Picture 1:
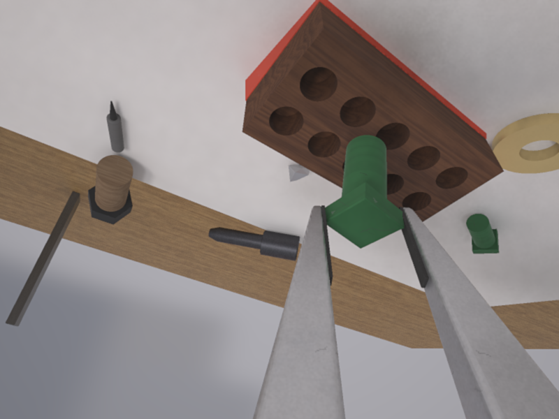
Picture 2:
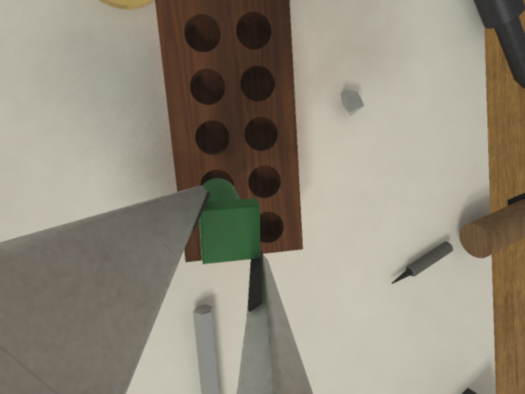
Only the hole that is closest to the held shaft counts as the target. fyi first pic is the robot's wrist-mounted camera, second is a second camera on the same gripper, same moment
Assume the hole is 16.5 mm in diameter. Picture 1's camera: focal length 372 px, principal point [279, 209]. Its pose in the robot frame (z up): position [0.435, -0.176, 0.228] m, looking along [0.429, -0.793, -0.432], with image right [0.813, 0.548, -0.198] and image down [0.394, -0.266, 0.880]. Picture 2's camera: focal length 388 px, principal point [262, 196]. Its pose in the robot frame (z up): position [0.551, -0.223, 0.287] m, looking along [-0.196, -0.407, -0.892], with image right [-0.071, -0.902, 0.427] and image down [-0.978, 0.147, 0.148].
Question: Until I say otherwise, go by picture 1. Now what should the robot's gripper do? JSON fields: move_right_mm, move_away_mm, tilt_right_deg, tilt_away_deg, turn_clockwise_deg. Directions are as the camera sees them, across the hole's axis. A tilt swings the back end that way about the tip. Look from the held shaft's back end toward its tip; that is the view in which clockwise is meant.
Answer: {"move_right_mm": 0.0, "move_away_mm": 0.0, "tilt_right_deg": 9, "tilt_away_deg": 3, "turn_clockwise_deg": 0}
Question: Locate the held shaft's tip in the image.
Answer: [366, 151]
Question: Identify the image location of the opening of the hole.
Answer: [357, 112]
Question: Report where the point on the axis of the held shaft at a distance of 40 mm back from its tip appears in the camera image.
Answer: [362, 224]
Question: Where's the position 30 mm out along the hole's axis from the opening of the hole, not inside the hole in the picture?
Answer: [366, 154]
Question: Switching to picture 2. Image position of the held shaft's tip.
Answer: [217, 196]
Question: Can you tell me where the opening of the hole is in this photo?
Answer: [217, 186]
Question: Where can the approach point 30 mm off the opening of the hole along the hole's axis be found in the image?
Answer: [217, 197]
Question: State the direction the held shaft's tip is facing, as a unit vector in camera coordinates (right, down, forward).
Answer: [-0.22, -0.31, 0.92]
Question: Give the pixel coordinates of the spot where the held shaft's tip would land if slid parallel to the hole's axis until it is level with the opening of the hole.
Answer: [217, 186]
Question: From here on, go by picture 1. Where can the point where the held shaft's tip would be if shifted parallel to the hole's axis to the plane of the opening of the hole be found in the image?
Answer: [357, 112]
